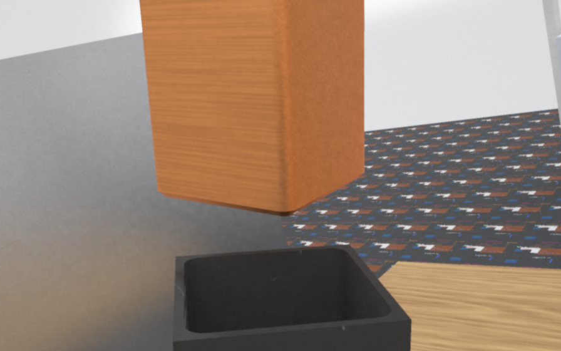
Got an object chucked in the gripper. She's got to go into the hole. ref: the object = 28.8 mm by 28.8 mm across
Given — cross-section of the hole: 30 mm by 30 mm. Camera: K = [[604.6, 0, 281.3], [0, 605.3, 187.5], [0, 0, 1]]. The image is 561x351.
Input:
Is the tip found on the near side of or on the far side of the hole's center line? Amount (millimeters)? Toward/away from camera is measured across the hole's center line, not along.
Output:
Far side, 17.1 mm

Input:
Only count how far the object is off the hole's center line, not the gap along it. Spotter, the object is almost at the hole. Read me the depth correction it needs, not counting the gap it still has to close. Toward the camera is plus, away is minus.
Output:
+17.1 mm

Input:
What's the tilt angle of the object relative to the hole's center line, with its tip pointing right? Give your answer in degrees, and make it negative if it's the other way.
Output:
1

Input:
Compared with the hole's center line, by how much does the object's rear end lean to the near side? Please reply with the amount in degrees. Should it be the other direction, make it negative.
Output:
2

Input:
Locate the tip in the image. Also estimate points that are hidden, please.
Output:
(264, 186)

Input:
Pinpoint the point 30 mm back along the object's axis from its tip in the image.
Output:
(256, 17)

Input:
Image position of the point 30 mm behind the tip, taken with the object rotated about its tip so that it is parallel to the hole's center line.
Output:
(259, 17)

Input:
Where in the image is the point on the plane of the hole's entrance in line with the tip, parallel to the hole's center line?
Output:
(266, 248)

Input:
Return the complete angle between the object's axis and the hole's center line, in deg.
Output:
3 degrees
